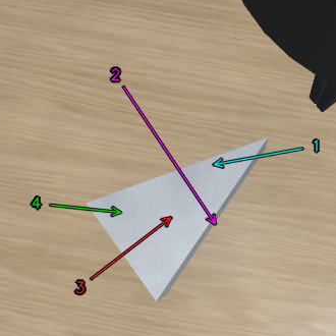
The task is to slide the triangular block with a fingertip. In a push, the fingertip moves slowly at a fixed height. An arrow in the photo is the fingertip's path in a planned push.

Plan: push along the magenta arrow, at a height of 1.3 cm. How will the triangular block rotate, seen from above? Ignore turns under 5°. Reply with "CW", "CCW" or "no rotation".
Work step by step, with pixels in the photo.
The push goes from (123, 86) to (215, 223).
In the photo, it goes mostly down.
The center of mass is at (175, 213).
The push's line passes right of the center of mass.
Pushing down, right of the center of mass, turns it clockwise.
Answer: CW
